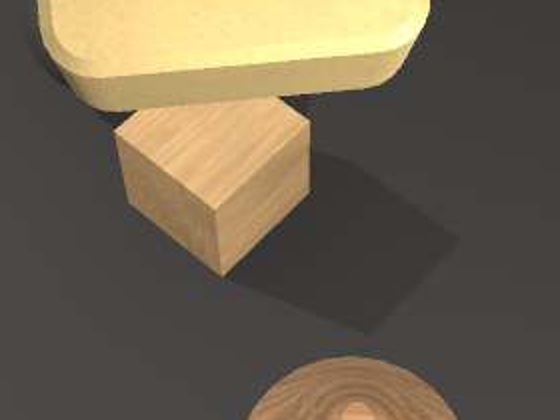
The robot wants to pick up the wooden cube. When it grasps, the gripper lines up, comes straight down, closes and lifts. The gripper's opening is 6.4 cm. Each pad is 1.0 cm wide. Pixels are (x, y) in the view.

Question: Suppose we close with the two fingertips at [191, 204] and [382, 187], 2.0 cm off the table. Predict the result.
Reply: A finger hits the wooden cube on the way in.
